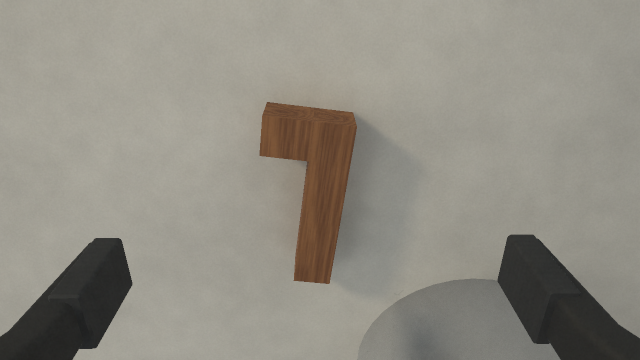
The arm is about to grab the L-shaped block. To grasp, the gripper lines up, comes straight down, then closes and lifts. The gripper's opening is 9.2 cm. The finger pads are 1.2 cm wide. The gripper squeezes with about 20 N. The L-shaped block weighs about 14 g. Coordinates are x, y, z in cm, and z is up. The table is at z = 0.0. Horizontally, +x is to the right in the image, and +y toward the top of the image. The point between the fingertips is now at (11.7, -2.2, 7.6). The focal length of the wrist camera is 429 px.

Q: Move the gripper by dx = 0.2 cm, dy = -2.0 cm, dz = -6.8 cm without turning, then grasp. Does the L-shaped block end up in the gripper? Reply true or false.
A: true

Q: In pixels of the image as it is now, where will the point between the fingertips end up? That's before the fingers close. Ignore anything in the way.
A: (320, 197)

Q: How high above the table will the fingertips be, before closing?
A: 0.8 cm
